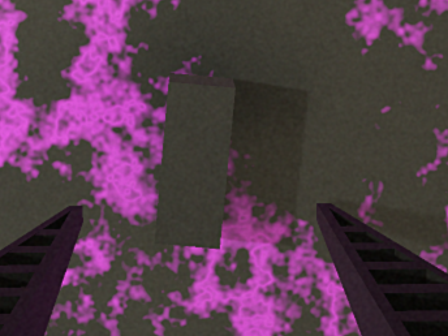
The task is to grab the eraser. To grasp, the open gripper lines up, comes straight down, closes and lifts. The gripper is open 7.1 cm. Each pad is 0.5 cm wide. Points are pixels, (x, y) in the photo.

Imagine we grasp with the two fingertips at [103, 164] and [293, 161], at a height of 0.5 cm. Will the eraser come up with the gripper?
Yes
